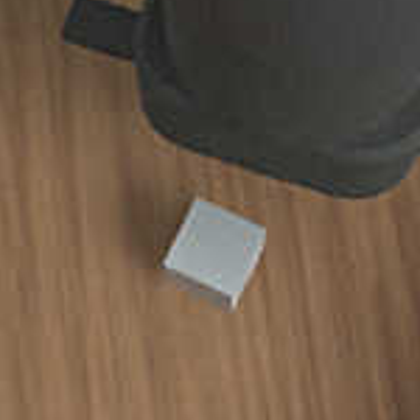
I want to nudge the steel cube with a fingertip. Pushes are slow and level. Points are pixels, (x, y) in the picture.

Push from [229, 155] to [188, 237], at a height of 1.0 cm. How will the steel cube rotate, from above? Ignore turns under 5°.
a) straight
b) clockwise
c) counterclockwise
c
